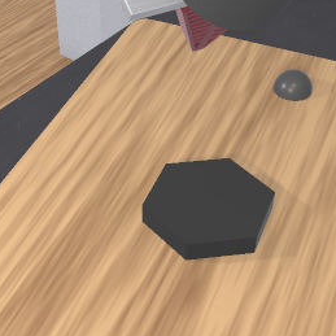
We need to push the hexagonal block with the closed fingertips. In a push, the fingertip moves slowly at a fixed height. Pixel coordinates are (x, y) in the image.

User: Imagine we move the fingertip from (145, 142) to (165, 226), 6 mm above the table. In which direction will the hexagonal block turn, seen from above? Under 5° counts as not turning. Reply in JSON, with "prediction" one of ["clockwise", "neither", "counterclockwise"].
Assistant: {"prediction": "counterclockwise"}
